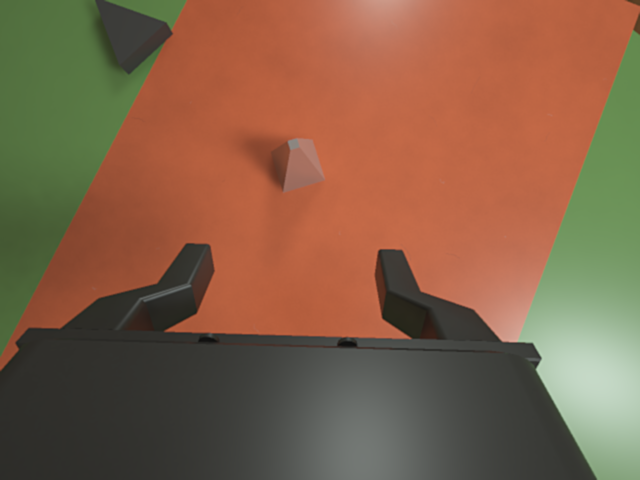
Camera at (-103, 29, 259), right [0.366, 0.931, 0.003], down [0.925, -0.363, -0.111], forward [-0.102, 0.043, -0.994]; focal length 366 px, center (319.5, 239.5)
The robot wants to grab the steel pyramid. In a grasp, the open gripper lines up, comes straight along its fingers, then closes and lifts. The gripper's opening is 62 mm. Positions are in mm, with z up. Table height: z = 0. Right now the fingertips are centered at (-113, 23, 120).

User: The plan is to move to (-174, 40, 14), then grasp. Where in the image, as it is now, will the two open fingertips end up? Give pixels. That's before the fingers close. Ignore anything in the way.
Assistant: (251, 176) and (342, 179)

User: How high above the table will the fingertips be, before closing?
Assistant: 14 mm

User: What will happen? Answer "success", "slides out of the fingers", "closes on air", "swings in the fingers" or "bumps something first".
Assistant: slides out of the fingers

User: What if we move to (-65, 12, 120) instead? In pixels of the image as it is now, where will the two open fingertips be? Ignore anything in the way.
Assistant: (227, 392) and (397, 397)

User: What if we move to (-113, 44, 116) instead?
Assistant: (265, 240) and (423, 244)

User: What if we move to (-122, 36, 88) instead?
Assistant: (252, 234) and (383, 237)

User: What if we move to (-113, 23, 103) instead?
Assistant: (224, 261) and (369, 265)

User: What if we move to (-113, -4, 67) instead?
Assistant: (193, 283) and (312, 287)
